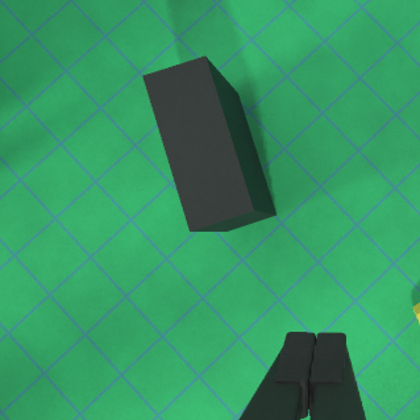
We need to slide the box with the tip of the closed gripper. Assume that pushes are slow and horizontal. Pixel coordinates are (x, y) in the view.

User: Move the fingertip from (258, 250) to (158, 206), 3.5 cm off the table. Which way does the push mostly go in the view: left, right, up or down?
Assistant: left

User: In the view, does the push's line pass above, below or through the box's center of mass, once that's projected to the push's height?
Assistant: Below it

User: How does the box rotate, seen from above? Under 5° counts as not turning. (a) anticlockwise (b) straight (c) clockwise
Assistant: c
